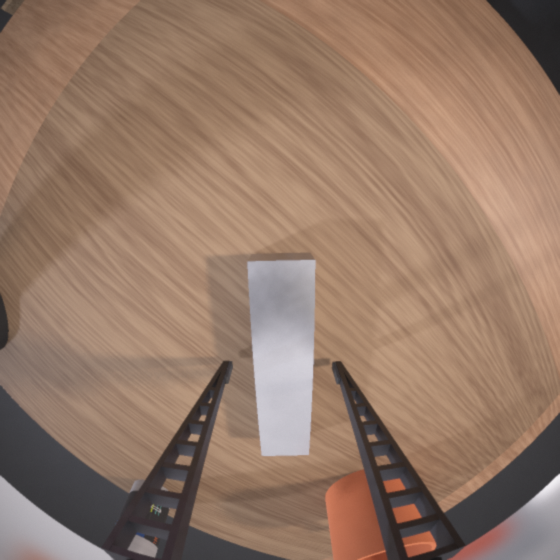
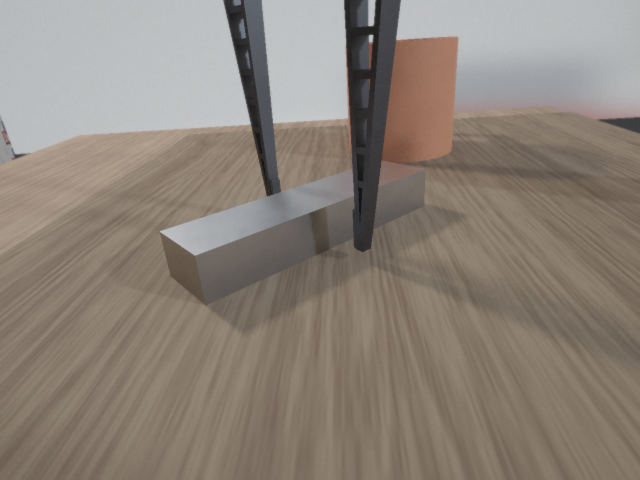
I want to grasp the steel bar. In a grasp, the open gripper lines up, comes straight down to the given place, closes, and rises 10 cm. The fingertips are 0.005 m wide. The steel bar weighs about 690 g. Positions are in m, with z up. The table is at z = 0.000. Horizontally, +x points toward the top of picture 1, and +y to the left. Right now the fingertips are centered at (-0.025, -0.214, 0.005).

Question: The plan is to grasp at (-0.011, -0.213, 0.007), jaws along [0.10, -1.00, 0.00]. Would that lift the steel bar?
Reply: Yes
